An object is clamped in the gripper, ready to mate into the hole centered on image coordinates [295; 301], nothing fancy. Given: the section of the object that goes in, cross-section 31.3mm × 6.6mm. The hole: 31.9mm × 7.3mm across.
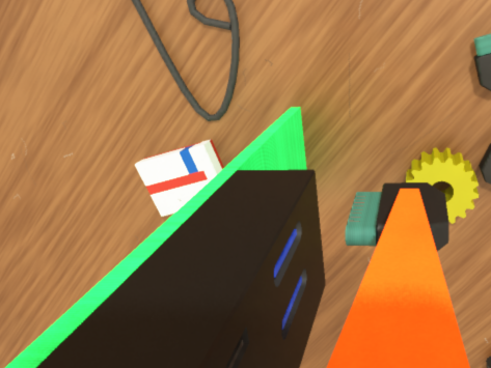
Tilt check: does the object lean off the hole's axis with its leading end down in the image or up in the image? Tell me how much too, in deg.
0°
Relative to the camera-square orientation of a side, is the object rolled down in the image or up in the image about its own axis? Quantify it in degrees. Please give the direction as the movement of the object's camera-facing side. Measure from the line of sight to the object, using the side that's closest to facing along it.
down, 27°
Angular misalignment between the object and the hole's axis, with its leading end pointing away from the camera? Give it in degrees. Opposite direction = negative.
0
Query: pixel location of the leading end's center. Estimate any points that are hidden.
(351, 216)
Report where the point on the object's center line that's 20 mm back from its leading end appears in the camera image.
(411, 216)
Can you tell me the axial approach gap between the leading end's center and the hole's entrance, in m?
0.018 m
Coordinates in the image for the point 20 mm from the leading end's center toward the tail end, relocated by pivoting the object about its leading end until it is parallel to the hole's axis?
(411, 216)
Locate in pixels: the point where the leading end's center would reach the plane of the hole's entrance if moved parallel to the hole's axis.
(299, 216)
